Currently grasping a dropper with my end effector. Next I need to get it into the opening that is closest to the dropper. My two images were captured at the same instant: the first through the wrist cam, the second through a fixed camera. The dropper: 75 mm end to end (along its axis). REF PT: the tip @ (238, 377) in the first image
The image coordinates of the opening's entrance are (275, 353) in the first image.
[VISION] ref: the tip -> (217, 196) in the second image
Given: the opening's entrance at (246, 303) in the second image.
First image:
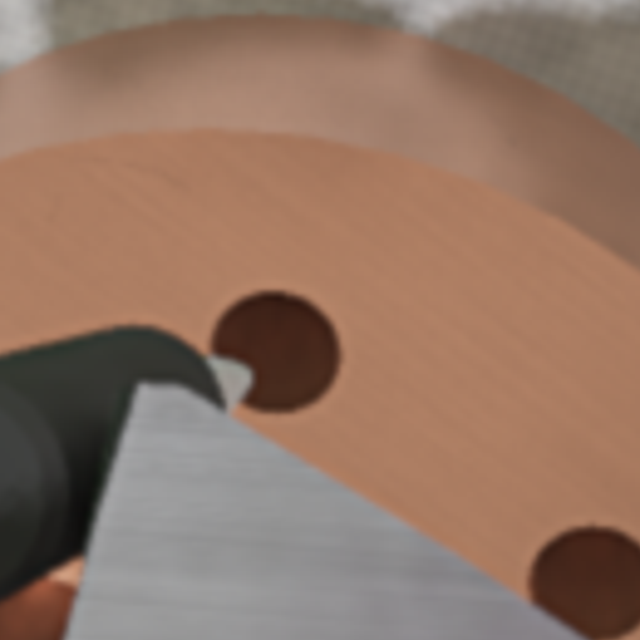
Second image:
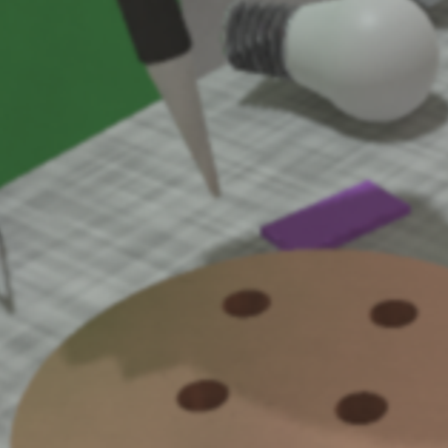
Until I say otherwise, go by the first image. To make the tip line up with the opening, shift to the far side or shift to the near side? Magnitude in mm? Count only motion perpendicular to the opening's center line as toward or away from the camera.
far side, 7 mm

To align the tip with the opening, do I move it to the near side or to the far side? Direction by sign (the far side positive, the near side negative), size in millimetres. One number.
7

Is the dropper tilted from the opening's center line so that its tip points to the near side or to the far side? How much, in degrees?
far side, 15°

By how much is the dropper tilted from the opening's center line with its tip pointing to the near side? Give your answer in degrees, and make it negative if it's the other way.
-15

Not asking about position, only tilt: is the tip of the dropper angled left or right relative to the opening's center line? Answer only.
right
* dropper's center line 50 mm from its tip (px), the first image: (71, 443)
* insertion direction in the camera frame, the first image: [0.10, -0.31, 0.95]
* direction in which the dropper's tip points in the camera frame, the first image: [0.19, -0.02, 0.98]
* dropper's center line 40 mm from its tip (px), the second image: (156, 26)
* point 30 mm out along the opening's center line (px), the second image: (228, 195)
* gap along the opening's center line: 26 mm
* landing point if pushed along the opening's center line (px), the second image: (233, 288)
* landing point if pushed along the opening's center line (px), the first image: (269, 271)

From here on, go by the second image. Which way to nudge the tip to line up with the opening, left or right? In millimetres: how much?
right, 3 mm
